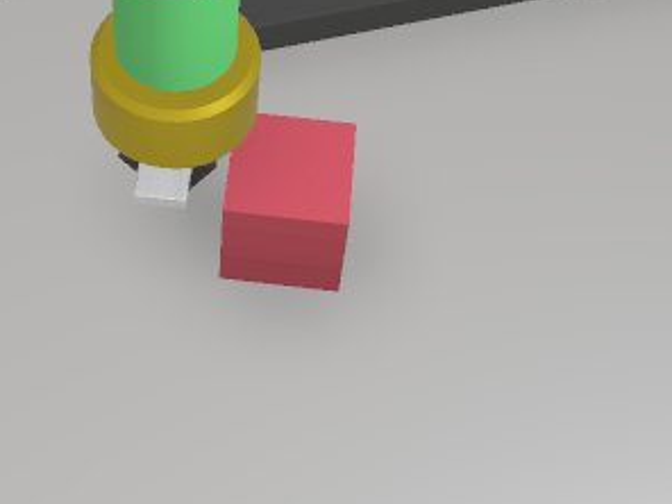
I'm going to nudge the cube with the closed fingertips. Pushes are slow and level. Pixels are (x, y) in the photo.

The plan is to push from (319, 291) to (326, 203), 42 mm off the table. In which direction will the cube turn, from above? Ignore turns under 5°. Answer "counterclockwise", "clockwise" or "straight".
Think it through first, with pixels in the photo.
In the photo, it goes mostly up.
The center of mass is at (287, 201). Projected to the push's height, it's at (290, 174).
The push's line passes right of the center of mass.
Pushing up, right of the center of mass, turns it counterclockwise.
Answer: counterclockwise
